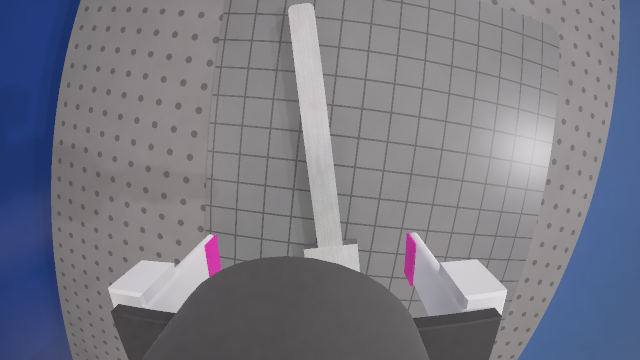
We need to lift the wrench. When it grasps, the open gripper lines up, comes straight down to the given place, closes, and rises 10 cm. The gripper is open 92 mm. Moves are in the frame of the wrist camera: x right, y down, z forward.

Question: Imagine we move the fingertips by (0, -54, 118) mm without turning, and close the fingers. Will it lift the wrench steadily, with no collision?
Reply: Yes

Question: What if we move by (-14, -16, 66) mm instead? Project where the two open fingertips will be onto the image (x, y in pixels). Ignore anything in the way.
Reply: (228, 210) and (360, 208)

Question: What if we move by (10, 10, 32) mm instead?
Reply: (251, 258) and (405, 256)

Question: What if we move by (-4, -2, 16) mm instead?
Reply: (221, 243) and (390, 242)

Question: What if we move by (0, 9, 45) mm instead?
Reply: (241, 252) and (386, 251)

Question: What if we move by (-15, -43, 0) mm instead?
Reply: (189, 169) and (375, 164)

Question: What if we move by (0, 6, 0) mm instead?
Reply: (220, 265) and (404, 264)

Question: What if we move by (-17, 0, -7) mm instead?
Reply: (184, 255) and (373, 257)

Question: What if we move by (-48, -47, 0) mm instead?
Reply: (136, 162) and (305, 156)
